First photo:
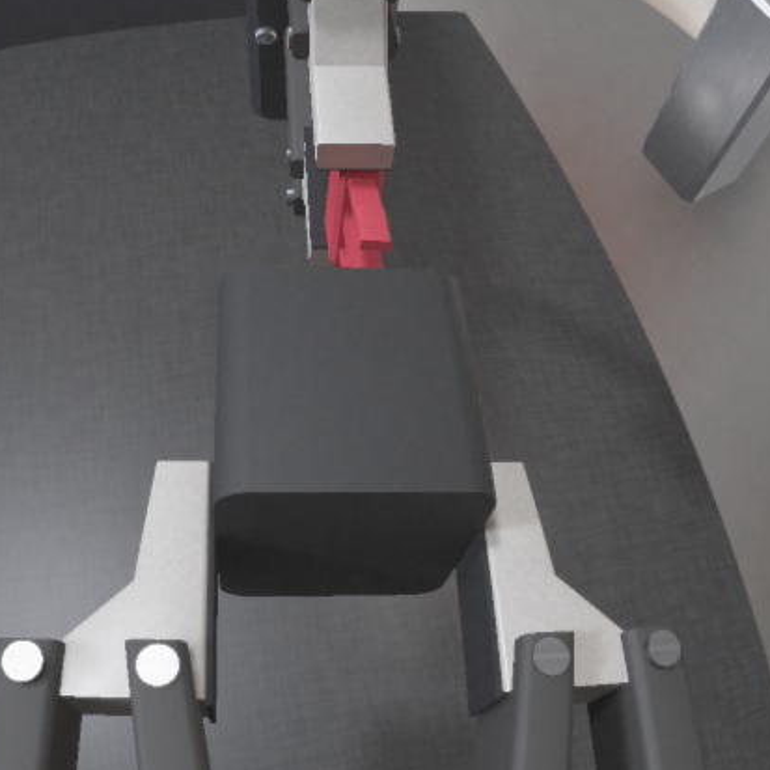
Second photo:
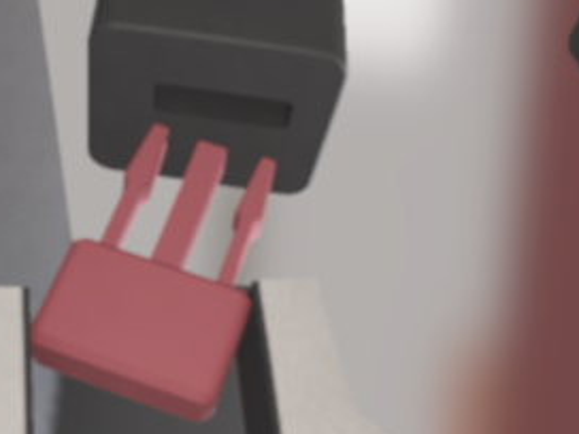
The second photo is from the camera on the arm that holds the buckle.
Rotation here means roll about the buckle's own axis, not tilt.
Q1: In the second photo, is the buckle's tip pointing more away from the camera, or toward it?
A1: Away
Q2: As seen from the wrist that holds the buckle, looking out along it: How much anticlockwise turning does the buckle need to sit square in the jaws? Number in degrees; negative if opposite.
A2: -3.9
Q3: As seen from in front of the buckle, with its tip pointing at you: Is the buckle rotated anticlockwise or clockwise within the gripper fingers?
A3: Clockwise
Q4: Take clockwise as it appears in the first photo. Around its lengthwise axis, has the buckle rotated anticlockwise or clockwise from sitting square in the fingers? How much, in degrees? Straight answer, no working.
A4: 3.9° clockwise
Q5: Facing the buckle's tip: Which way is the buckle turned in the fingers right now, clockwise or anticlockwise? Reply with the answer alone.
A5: Clockwise
